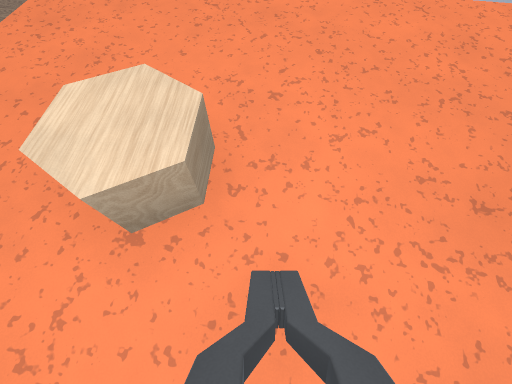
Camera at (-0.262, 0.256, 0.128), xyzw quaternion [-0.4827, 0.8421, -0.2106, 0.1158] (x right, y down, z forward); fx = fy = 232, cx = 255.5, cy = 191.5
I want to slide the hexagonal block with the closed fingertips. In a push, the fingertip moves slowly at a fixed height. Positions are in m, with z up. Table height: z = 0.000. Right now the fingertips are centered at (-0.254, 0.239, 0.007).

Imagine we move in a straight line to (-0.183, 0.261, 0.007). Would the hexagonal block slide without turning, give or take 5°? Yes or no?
Yes

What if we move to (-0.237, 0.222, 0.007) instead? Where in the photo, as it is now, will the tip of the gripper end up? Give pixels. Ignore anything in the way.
(285, 232)
